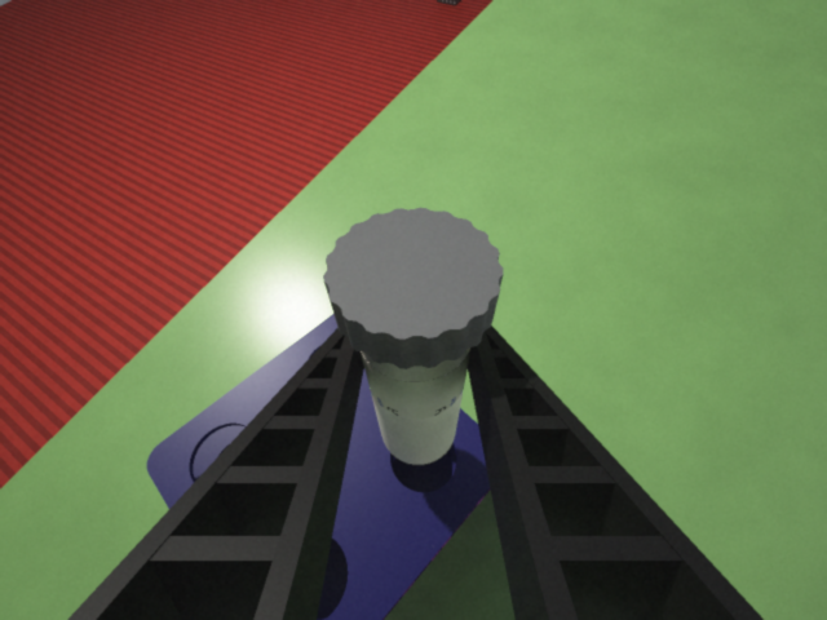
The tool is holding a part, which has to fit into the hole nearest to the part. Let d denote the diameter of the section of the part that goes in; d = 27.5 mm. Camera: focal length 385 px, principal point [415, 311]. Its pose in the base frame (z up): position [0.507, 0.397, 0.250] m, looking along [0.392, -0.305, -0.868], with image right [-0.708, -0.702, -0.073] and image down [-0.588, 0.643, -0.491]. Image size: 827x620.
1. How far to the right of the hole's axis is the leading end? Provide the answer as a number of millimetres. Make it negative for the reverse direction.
-2
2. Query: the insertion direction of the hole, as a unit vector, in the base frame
[0.00, 0.10, -0.99]
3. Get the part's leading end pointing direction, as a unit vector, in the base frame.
[-0.05, 0.13, -0.99]
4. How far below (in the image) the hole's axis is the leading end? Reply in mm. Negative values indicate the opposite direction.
-4
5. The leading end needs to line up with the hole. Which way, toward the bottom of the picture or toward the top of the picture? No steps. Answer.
down
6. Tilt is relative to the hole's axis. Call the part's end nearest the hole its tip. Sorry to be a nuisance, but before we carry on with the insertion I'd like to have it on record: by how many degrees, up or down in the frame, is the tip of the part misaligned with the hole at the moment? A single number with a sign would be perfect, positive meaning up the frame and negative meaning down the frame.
-3°
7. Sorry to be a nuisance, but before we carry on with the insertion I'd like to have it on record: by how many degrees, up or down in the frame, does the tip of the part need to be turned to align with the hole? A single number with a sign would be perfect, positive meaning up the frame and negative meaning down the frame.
+3°
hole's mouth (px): [423, 456]
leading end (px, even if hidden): [418, 426]
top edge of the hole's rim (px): [423, 422]
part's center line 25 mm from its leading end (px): [417, 398]
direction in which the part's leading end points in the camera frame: [0.02, 0.60, 0.80]
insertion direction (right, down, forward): [0.00, 0.55, 0.83]
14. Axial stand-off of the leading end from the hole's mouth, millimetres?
Hard to tell from nearly end-on: probably 21 to 40 mm. A side view would help.
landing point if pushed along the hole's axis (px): [418, 445]
